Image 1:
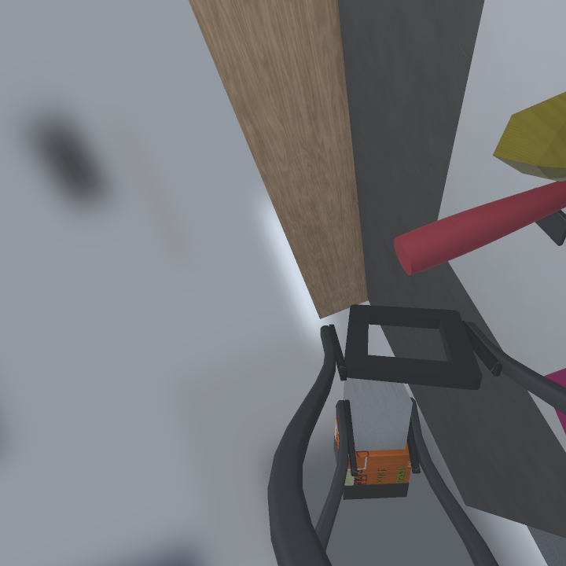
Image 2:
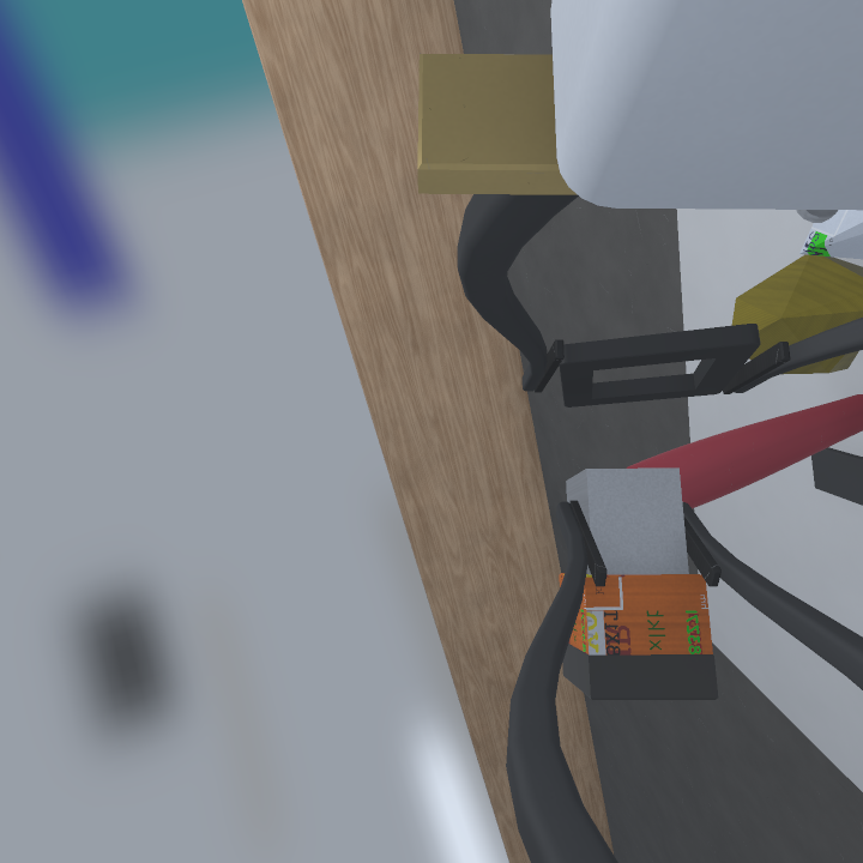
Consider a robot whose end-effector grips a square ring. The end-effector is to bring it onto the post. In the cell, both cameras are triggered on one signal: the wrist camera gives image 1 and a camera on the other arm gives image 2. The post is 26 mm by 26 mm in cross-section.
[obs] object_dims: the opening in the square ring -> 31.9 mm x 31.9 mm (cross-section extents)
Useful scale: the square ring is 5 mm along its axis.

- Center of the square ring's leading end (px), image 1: (405, 346)
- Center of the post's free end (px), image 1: (376, 385)
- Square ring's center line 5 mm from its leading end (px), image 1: (406, 336)
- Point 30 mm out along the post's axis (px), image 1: (382, 332)
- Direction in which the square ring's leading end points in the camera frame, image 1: [0.05, 0.90, 0.44]
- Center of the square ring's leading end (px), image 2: (647, 380)
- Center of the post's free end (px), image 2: (618, 475)
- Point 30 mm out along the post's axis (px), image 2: (611, 379)
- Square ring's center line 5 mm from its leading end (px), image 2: (645, 364)
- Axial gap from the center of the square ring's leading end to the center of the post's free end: 27.3 mm
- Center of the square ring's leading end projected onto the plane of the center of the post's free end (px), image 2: (655, 471)
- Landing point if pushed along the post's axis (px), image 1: (398, 395)
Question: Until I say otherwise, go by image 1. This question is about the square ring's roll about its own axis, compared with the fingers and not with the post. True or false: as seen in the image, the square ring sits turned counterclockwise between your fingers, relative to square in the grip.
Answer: False
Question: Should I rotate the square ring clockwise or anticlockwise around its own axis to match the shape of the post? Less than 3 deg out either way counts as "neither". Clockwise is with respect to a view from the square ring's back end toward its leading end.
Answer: Anticlockwise
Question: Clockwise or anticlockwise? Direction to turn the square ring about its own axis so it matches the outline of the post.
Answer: Anticlockwise
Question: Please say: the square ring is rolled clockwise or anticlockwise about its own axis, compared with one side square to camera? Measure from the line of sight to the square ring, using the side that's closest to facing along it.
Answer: Anticlockwise
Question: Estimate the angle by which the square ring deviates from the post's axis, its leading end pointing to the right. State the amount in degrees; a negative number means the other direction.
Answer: 1.5
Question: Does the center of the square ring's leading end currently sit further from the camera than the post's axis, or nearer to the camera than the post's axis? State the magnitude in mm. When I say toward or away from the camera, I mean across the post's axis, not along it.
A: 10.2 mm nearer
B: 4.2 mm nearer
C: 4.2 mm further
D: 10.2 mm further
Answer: B
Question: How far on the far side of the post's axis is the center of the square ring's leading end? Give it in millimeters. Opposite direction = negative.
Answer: -4.2
